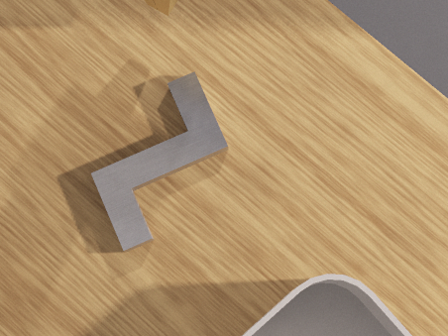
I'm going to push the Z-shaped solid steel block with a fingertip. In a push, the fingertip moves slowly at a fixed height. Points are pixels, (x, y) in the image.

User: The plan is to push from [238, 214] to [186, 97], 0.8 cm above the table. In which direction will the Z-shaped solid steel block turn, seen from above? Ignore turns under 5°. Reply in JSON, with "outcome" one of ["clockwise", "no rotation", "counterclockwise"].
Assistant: {"outcome": "counterclockwise"}
